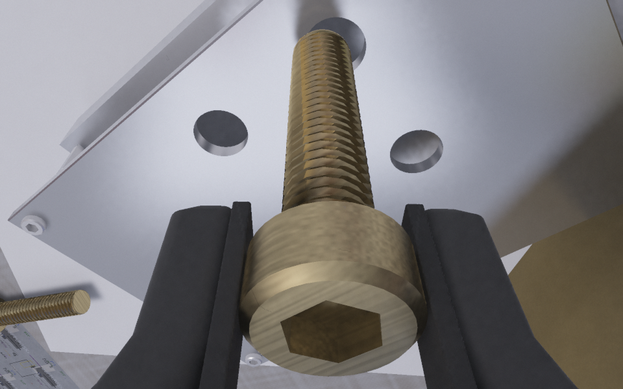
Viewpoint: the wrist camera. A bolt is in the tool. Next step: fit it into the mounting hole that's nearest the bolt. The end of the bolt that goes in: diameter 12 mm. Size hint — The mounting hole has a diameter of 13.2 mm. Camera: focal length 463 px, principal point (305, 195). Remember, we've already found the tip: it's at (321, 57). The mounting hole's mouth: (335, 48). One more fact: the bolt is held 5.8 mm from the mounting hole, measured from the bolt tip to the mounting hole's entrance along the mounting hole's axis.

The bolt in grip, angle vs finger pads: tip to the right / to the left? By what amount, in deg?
1 deg right
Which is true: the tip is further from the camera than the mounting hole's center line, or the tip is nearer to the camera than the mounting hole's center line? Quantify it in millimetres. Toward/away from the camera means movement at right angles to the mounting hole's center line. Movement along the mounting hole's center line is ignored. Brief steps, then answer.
Tip at (321, 57), mounting hole at (335, 48)
Gap along the axis ≈ 5.8 mm
Pushed straight in, it lands at (321, 45)
Its miss has a component of 4.5 px nearer to the camera
Scale that way ≈ 4.56 px/mm
Offset = 4.5 / 4.56 = 1.0 mm
=> 1.0 mm nearer
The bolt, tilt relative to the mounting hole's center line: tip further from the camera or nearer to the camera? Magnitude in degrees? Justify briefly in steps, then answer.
Tip at (321, 57)
50 mm back along its center line: (328, 232)
If it were straight, that would be at (333, 231)
The difference has a component of 0.4 px further from the camera
At about 5.95 px/mm, that's 0.4 / 5.95 = 0.1 mm
Its rear end leans asin(0.1 / 50) = 0° that way
=> 0 deg
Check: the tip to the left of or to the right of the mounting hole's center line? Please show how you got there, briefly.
Tip at (321, 57), mounting hole at (335, 48)
Gap along the axis ≈ 5.8 mm
Pushed straight in, it lands at (321, 45)
Its miss has a component of 13.7 px to the left
Scale that way ≈ 4.73 px/mm
Offset = 13.7 / 4.73 = 2.9 mm
=> left
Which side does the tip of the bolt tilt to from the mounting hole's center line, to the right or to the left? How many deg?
1 deg right
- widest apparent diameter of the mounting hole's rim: 63 px
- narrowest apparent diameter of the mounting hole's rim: 59 px
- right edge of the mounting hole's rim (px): (366, 44)
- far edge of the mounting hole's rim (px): (337, 77)
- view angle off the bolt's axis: 24 deg
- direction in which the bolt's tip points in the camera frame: [0.01, -0.65, 0.76]
